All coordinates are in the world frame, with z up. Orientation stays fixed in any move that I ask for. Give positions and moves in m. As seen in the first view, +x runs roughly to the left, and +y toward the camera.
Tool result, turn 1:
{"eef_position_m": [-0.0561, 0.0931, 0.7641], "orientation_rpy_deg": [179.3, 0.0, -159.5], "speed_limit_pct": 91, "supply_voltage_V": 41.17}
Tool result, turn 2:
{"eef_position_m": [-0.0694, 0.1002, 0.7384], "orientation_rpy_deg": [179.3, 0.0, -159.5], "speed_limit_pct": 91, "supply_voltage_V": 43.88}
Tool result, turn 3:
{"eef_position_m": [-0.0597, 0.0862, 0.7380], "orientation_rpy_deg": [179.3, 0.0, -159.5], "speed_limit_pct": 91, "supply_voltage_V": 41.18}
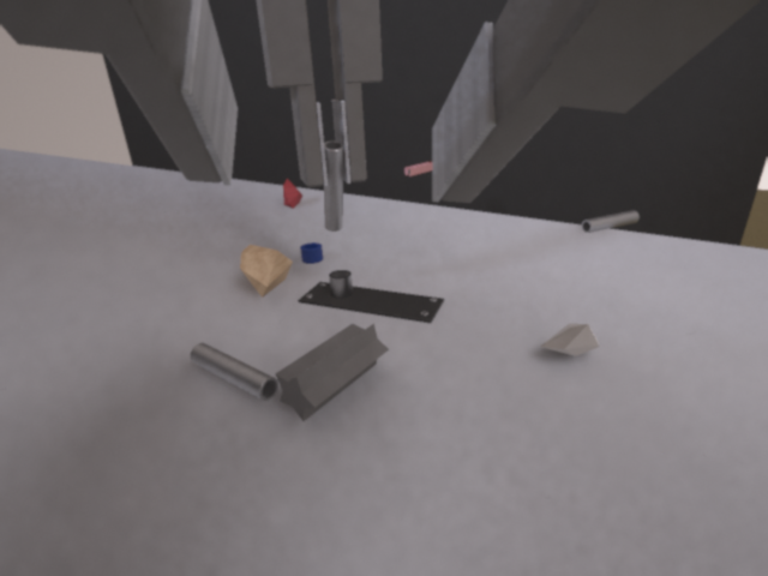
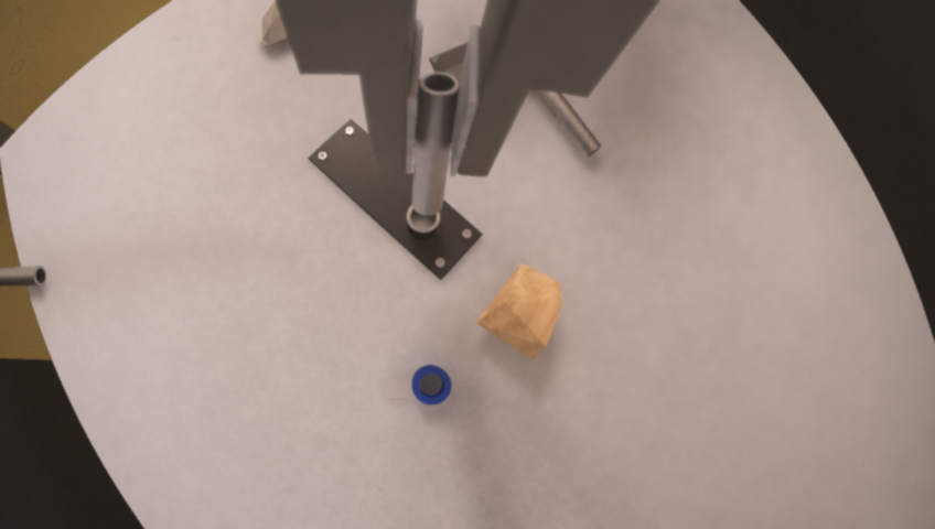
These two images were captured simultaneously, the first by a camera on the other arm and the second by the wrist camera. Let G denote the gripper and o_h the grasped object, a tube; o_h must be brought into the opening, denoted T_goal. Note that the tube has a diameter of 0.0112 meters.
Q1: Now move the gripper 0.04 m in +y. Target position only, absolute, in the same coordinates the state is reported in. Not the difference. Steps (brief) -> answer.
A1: Now at [-0.0597, 0.0862, 0.7380]
Move by [0.0000, 0.0400, 0.0000]
x: -0.0597 + 0.0000 = -0.0597
y: 0.0862 + 0.0400 = 0.1262
z: 0.7380 + 0.0000 = 0.7380
=> [-0.0597, 0.1262, 0.7380]
